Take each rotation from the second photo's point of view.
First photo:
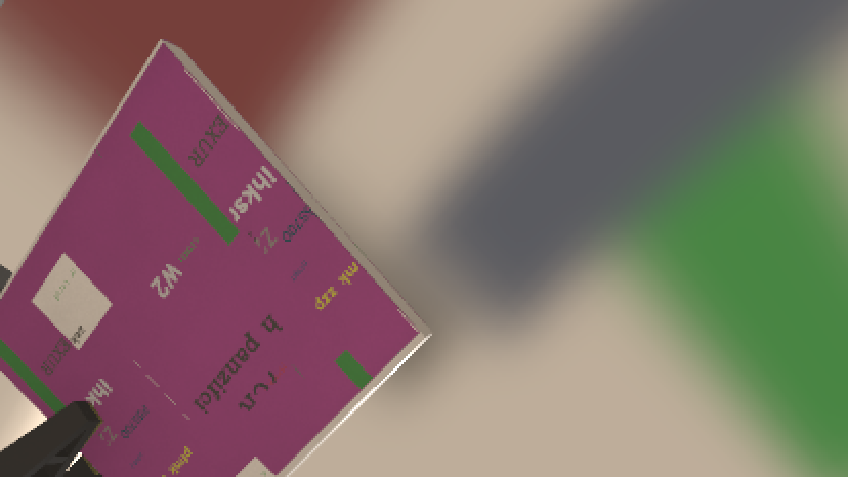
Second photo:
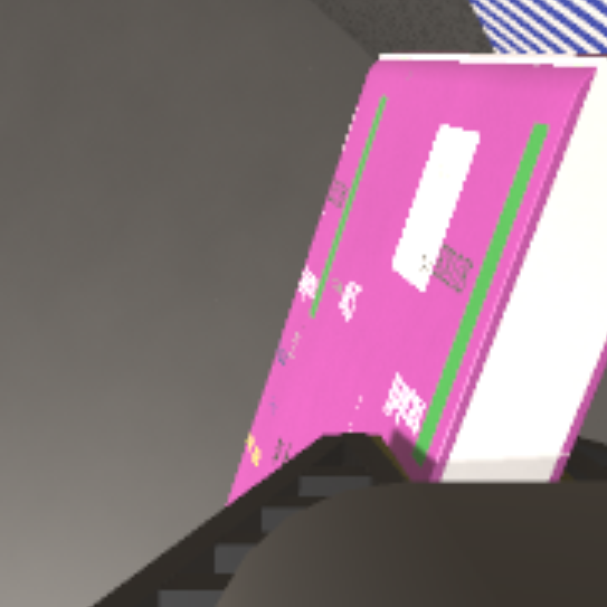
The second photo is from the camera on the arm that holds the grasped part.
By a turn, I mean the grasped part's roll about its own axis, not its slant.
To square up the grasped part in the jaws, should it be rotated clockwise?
no
